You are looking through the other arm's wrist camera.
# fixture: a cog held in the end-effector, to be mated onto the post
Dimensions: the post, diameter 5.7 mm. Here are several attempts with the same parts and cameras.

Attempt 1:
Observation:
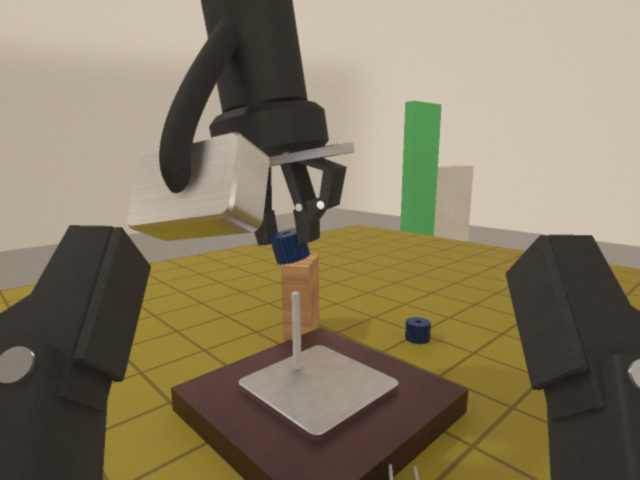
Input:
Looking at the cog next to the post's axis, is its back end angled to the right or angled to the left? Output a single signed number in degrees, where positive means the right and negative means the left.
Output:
-14.0
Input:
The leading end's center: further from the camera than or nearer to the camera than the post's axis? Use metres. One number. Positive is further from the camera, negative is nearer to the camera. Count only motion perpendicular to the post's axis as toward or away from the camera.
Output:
-0.001
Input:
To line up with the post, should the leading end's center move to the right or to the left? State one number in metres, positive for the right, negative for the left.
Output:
0.001

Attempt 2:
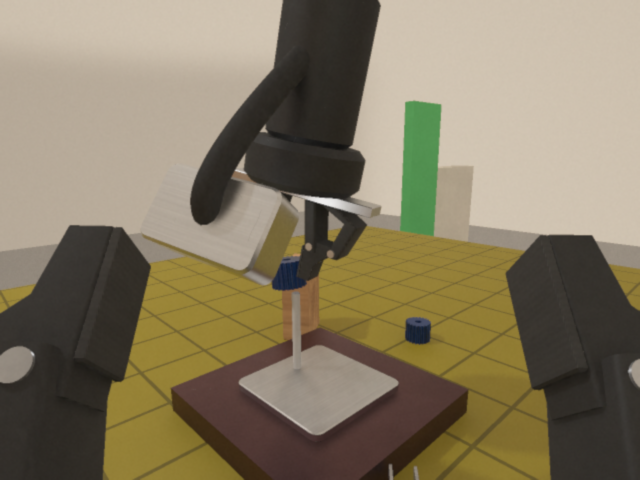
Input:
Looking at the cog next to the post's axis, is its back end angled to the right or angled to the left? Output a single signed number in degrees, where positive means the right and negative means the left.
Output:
-5.1
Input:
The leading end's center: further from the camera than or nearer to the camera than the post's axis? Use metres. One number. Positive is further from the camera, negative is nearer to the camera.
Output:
-0.005
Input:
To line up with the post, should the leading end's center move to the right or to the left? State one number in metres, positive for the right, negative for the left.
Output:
0.004

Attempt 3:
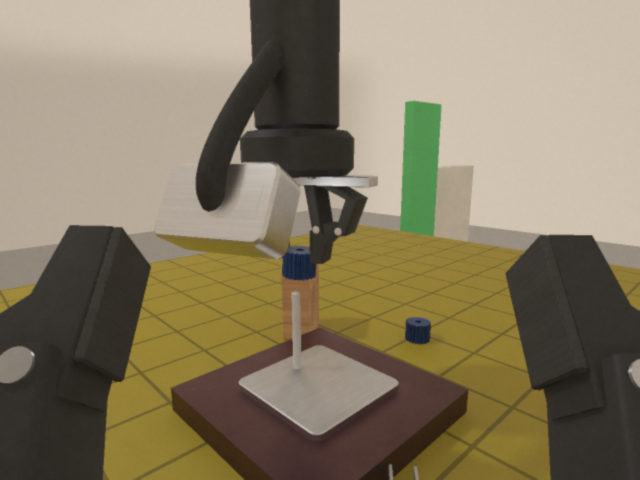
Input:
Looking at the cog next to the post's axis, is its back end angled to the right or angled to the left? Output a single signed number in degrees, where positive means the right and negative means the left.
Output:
2.9
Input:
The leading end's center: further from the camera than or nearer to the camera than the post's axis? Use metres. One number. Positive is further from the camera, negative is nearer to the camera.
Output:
0.004
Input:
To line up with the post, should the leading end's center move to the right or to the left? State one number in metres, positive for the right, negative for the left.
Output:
-0.002
